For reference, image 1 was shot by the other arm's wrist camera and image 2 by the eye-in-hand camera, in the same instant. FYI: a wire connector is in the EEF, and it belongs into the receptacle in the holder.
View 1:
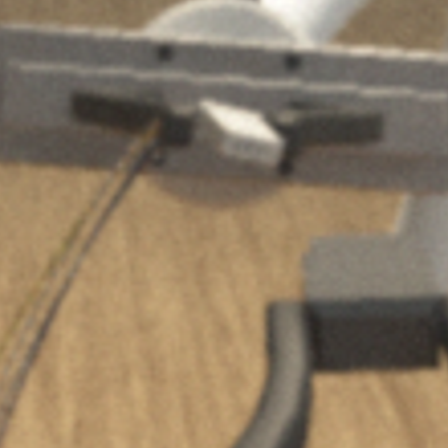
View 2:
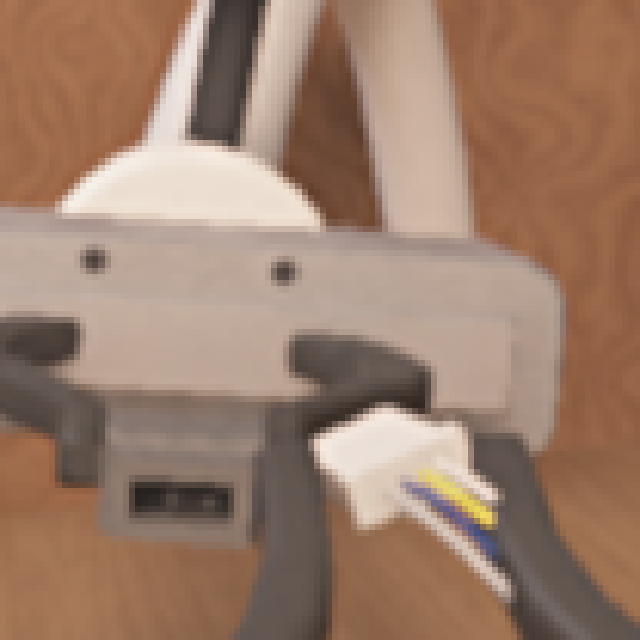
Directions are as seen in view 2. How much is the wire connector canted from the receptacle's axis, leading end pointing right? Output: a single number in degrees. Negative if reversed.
-20.6
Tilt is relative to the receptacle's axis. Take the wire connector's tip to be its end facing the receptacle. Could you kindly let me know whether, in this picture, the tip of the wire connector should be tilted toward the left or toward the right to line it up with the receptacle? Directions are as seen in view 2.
The tip should be tilted toward the right.
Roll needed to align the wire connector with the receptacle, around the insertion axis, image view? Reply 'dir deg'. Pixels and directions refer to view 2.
cw 23.2
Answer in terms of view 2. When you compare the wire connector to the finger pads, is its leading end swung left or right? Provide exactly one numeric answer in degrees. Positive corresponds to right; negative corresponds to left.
-21.0
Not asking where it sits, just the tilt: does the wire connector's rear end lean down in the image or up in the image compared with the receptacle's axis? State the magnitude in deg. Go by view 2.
down, 1.0°
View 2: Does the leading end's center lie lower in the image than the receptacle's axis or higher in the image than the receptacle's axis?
higher
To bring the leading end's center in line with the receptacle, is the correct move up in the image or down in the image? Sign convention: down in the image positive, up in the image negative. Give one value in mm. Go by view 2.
9.9
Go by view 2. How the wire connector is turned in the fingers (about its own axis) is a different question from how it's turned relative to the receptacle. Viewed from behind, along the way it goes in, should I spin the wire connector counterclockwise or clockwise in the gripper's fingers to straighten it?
clockwise
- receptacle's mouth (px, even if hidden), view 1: [359, 260]
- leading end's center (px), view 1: [252, 148]
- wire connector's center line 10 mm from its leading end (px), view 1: [232, 128]
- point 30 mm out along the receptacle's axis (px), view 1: [343, 180]
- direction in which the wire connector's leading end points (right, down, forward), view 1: [0.32, 0.29, -0.90]
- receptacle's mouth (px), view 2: [181, 502]
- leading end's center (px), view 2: [347, 448]
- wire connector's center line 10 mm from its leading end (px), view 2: [392, 469]
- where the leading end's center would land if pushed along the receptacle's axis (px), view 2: [331, 414]
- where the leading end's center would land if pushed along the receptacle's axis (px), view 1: [254, 200]
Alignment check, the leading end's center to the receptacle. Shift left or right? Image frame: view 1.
right
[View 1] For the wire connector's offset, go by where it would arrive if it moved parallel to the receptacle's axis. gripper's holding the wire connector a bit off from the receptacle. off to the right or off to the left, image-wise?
to the left
